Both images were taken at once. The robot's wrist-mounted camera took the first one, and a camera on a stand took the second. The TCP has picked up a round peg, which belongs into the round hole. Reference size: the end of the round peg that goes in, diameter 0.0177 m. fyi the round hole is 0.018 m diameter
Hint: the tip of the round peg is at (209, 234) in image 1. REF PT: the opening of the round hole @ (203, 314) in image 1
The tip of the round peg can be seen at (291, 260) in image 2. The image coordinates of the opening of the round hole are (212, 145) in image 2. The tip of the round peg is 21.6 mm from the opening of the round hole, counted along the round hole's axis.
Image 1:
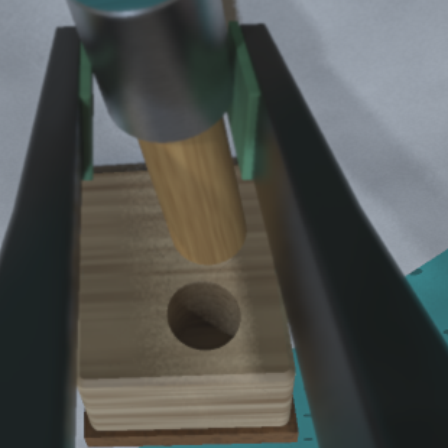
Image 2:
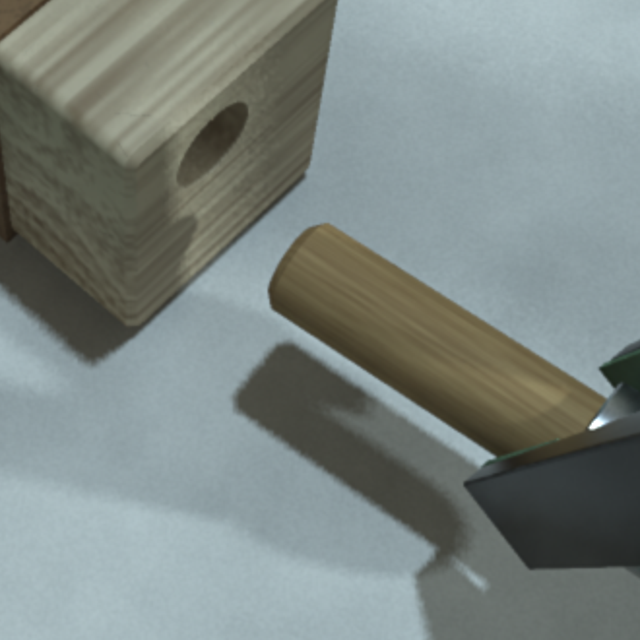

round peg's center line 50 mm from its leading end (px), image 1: (174, 109)
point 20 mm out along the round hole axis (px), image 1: (201, 277)
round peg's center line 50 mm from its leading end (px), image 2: (543, 423)
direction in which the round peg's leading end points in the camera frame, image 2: [-0.78, -0.54, 0.31]
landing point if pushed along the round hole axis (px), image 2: (199, 186)
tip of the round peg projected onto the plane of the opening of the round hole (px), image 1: (211, 276)
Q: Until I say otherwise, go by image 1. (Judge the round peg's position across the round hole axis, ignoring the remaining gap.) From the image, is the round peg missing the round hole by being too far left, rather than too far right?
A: No
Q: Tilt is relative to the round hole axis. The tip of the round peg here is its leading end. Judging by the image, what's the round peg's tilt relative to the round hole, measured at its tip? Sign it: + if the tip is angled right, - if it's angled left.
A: 6°
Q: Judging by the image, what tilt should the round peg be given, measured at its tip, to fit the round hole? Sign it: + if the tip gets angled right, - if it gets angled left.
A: -6°
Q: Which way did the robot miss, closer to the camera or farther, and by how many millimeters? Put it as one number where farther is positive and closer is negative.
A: +10.1 mm
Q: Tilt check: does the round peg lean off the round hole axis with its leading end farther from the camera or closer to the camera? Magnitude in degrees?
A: farther, 1 degree
